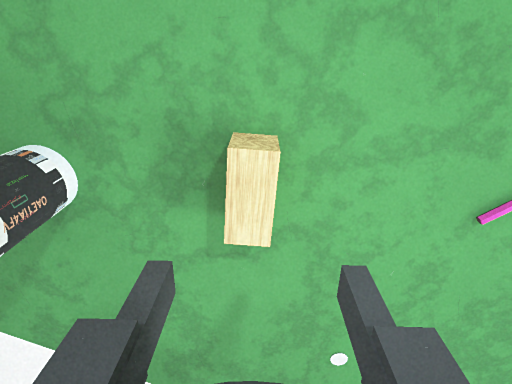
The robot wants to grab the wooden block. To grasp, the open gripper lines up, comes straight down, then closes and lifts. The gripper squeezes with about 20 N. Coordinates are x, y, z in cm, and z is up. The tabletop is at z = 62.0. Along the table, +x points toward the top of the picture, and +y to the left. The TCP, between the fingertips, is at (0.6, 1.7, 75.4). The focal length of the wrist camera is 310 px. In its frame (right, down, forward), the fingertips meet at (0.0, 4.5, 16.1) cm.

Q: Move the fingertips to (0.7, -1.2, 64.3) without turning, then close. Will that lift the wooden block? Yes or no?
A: No

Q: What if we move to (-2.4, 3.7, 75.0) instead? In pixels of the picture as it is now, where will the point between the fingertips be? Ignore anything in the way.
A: (221, 315)

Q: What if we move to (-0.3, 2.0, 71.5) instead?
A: (253, 250)
